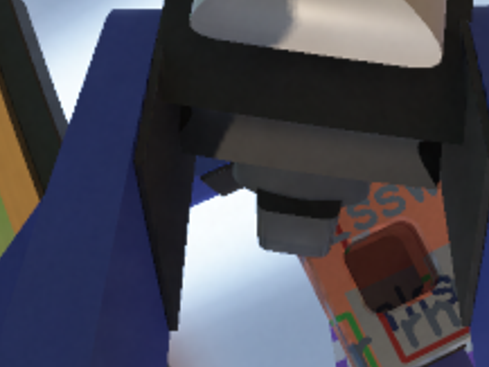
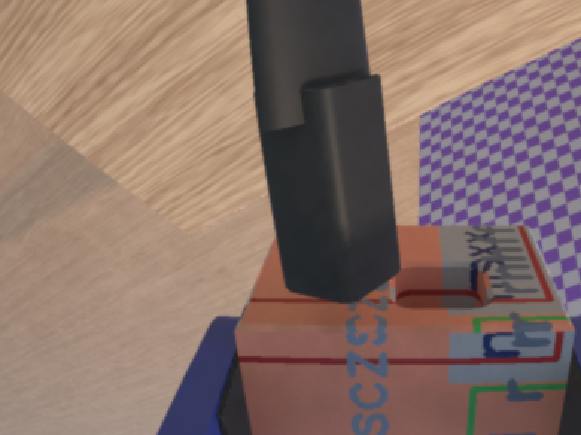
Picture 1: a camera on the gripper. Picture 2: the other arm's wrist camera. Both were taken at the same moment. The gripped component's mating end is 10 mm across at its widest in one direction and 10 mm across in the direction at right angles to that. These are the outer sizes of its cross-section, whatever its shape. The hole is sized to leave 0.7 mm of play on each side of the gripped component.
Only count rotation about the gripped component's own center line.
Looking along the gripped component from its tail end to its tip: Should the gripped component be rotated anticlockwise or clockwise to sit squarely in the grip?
anticlockwise
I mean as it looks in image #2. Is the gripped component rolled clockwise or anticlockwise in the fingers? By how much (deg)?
clockwise, 9°
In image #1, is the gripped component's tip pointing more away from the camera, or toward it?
away
